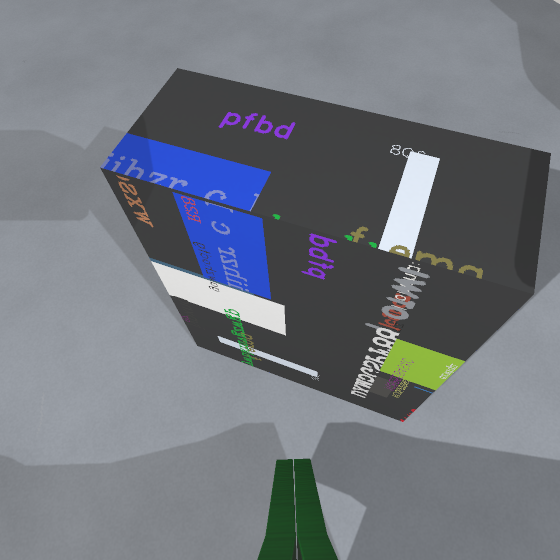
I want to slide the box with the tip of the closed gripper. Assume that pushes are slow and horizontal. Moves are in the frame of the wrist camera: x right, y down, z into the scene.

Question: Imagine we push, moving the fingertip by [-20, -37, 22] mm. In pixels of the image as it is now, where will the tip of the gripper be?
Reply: [225, 325]

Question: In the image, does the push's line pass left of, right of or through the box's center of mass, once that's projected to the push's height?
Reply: Left of it

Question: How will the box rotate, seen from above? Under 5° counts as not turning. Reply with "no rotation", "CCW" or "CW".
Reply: CW
